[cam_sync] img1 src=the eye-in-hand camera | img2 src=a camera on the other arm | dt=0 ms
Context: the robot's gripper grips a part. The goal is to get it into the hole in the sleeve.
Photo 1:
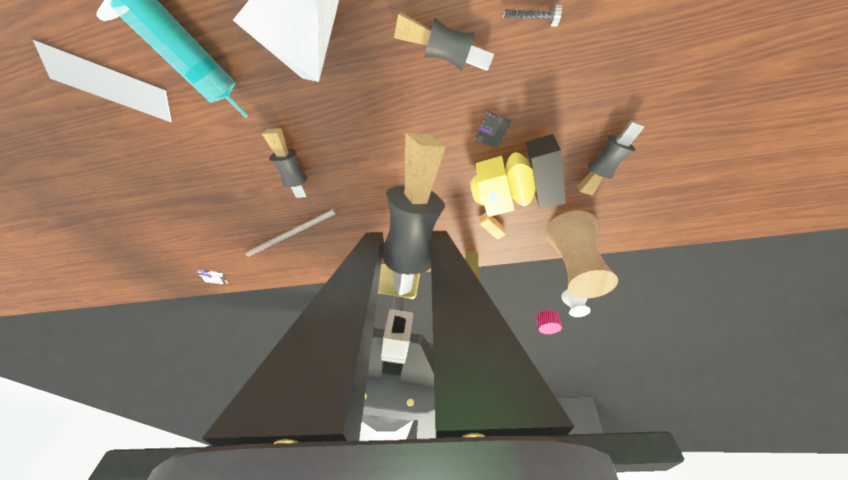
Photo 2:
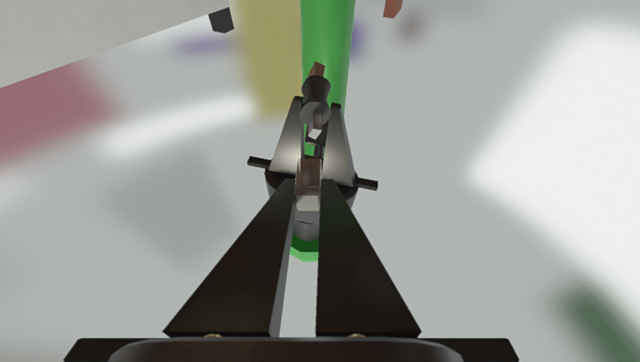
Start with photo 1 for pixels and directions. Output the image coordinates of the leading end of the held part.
[401, 286]
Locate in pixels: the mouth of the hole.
[399, 324]
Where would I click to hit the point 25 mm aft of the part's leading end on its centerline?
[408, 241]
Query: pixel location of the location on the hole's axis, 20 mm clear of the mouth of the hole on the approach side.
[402, 301]
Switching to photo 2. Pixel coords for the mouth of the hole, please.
[310, 168]
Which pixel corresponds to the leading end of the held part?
[314, 133]
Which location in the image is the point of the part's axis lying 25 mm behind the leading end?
[315, 106]
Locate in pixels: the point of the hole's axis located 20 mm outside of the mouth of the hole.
[311, 145]
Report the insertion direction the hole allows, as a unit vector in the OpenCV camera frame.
[0.00, 0.80, -0.61]
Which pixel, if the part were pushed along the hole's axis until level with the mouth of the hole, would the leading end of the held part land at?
[312, 168]
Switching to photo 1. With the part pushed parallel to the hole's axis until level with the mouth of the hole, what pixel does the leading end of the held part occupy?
[396, 323]
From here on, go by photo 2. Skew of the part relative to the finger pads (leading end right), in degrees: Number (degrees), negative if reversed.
+11
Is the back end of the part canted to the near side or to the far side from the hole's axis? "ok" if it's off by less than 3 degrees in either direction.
Near side
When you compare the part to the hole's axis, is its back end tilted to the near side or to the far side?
Near side
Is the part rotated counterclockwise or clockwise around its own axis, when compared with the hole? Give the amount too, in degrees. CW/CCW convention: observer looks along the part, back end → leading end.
28 degrees counterclockwise
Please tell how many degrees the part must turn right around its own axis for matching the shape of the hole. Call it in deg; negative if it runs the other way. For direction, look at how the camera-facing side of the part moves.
-28
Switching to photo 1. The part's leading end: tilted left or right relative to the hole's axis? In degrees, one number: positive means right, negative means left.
0
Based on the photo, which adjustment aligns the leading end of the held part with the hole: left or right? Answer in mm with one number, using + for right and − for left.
+1.6
